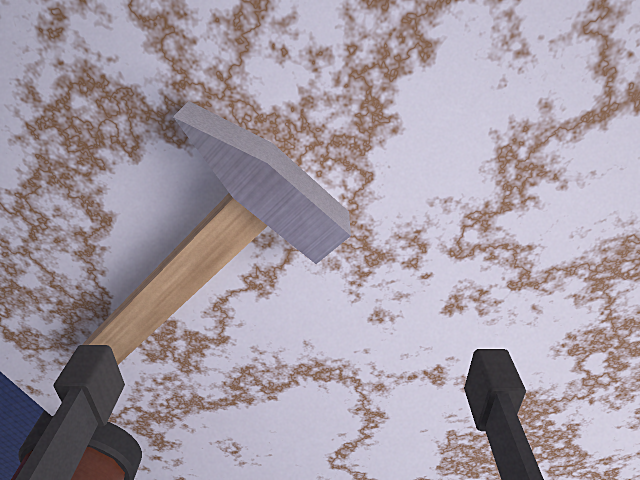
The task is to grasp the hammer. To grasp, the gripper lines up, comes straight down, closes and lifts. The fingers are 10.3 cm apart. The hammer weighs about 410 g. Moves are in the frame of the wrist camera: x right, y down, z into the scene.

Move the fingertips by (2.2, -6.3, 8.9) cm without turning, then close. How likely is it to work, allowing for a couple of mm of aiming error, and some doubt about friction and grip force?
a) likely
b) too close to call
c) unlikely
c
